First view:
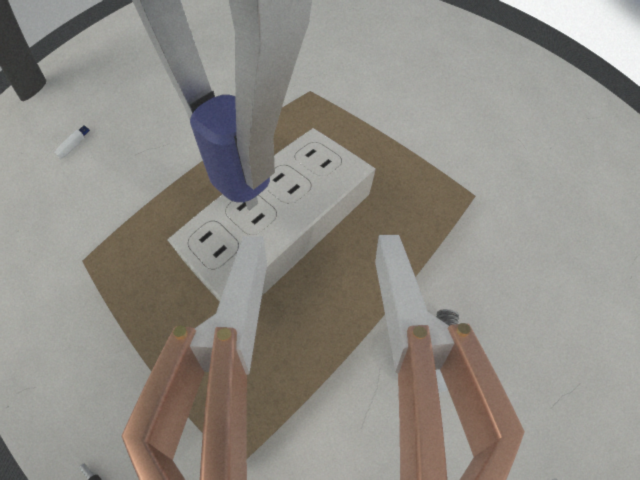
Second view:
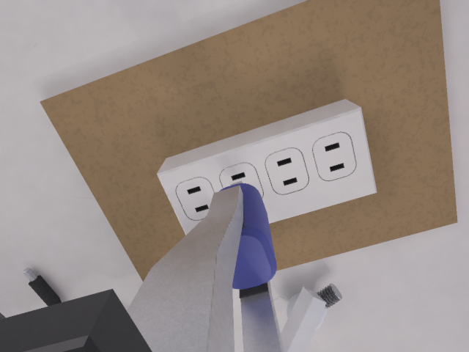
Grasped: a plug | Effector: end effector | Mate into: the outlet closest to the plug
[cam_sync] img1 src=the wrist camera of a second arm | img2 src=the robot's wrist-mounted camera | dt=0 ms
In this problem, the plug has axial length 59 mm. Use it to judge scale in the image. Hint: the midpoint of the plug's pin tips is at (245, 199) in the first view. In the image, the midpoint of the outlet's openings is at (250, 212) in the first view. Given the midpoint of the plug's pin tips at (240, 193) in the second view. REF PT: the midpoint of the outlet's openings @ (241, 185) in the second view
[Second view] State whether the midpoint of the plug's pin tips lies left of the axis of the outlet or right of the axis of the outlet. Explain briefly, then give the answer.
Tip at (240, 193), outlet at (241, 185)
Gap along the axis ≈ 11.2 mm
Pushed straight in, it lands at (240, 184)
Its miss has a component of 1.7 px left
Scale that way ≈ 1.72 px/mm
Offset = 1.7 / 1.72 = 1.0 mm
Answer: left
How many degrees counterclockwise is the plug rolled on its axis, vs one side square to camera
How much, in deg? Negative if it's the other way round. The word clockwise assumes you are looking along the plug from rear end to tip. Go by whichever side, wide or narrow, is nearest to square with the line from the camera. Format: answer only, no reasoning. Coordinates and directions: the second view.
17
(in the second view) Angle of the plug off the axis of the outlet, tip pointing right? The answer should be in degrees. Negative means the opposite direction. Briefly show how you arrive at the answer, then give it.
Tip at (240, 193)
50 mm back along its center line: (242, 249)
If it were straight, that would be at (241, 247)
The difference has a component of 1.0 px right
At about 2.47 px/mm, that's 1.0 / 2.47 = 0.4 mm
Its rear end leans asin(0.4 / 50) = 0° that way
Answer: 0
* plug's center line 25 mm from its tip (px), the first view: (237, 168)
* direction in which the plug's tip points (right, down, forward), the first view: [-0.05, 0.46, 0.88]
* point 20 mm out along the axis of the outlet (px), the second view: (242, 201)
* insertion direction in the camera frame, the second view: [0.01, -0.39, 0.92]
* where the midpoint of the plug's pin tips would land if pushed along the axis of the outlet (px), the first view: (248, 211)
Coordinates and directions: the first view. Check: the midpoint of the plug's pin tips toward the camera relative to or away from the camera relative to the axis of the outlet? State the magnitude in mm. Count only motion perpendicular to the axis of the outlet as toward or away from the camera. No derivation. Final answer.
away, 0.6 mm
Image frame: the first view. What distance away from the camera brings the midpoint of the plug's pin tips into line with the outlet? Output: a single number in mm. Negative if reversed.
-0.6
